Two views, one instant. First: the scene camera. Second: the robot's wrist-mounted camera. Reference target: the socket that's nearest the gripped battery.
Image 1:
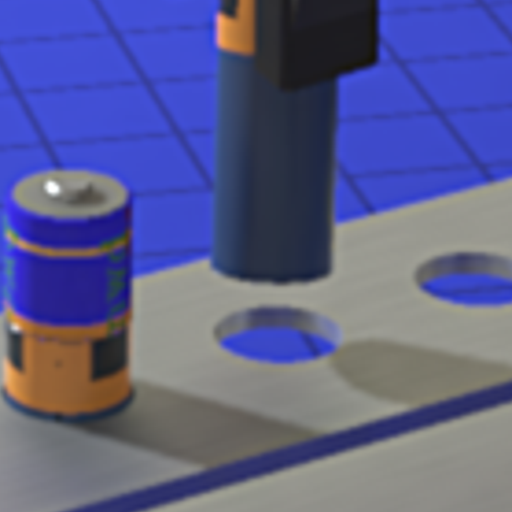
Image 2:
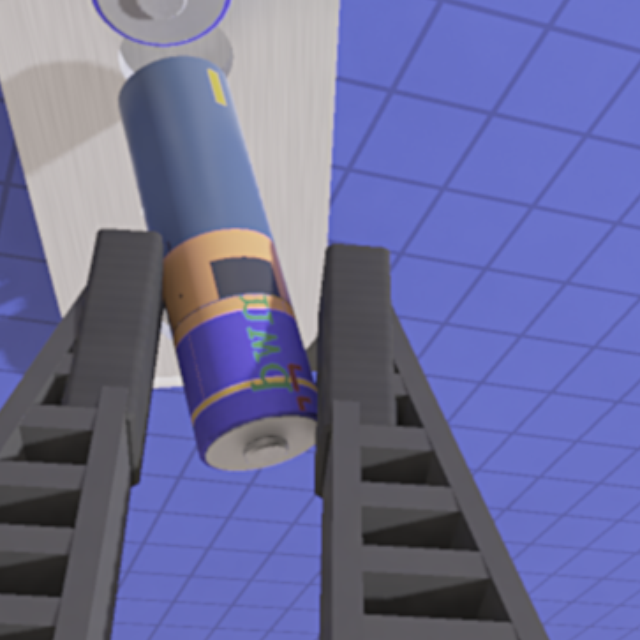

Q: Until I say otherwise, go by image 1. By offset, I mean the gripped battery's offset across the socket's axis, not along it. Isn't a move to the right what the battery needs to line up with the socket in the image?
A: Yes
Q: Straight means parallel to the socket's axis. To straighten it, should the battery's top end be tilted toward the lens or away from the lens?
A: Toward the lens, 12 degrees.
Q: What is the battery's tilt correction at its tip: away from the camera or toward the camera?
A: The tip needs 12° away from the camera.
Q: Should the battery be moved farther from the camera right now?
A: Yes
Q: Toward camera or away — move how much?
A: 1.4 mm away from the camera.
